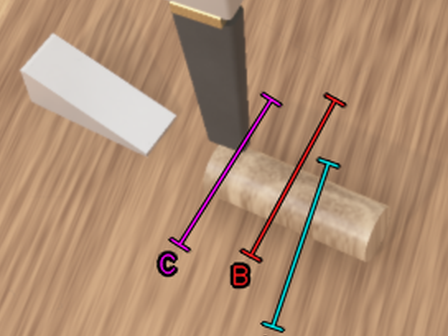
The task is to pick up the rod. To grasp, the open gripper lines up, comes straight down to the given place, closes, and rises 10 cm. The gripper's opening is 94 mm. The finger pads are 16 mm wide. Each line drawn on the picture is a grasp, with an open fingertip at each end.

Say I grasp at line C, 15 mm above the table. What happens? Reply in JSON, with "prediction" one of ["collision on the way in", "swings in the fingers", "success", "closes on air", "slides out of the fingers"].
{"prediction": "success"}
